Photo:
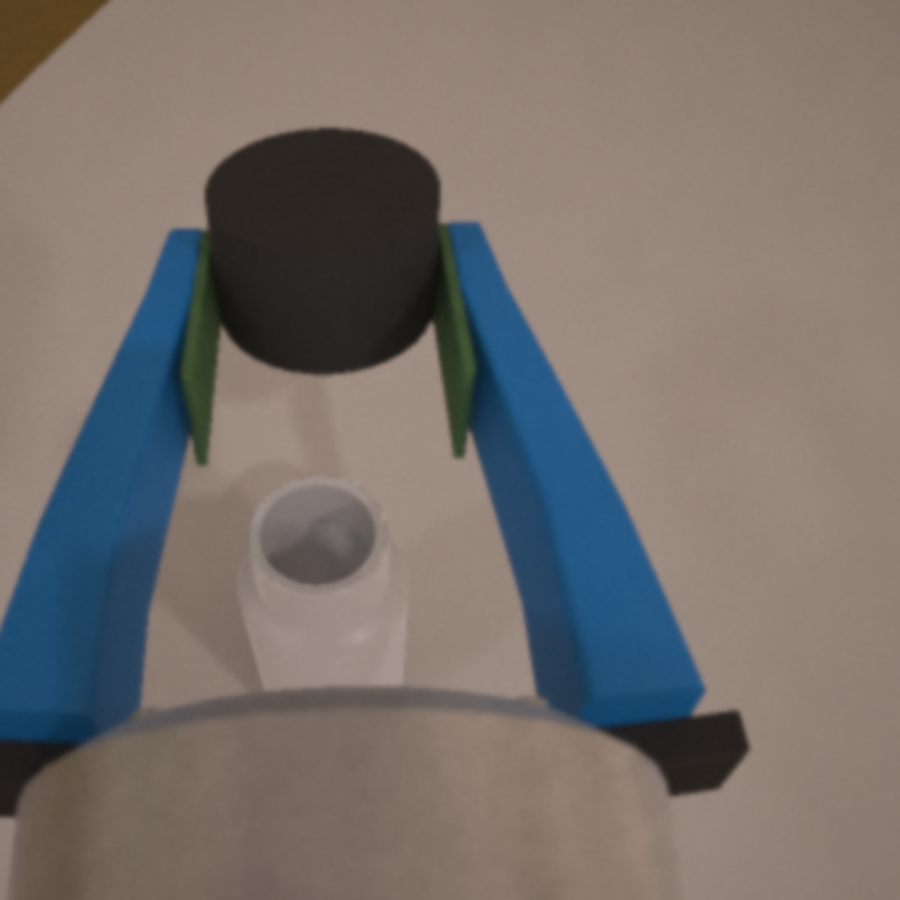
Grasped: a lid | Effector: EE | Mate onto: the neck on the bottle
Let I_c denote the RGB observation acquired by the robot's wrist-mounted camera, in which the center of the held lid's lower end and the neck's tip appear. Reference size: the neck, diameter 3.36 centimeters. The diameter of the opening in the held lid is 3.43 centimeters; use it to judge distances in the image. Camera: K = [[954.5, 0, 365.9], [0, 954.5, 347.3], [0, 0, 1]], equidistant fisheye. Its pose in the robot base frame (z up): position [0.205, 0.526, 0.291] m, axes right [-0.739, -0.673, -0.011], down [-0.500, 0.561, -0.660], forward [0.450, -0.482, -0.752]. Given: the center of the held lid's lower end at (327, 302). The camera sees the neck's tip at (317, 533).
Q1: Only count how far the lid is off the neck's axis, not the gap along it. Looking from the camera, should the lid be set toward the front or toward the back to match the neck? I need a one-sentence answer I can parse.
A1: It should be set toward the front.

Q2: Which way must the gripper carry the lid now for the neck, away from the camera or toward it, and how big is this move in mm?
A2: Toward the camera, 4 mm.

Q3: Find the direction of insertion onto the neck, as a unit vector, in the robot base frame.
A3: [0.00, 0.00, -1.00]

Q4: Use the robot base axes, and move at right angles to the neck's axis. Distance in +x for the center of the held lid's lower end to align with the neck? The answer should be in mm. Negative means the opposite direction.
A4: 1

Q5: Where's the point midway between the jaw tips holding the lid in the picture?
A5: (325, 269)

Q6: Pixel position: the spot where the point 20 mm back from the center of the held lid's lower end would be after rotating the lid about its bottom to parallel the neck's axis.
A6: (322, 217)

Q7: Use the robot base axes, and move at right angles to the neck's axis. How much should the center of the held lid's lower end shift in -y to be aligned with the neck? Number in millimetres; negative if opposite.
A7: -7

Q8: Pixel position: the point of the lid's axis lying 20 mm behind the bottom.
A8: (323, 208)

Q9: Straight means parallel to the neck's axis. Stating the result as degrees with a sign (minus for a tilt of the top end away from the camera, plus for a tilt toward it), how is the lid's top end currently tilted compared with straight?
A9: -7°

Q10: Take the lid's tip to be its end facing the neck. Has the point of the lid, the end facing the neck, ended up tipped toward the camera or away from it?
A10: Toward the camera

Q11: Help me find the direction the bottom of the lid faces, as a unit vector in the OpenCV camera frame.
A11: [0.01, 0.75, 0.67]

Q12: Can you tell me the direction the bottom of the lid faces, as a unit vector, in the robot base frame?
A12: [-0.08, 0.09, -0.99]

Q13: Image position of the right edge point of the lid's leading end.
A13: (433, 295)

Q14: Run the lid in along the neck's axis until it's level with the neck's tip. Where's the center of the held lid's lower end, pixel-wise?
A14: (340, 517)
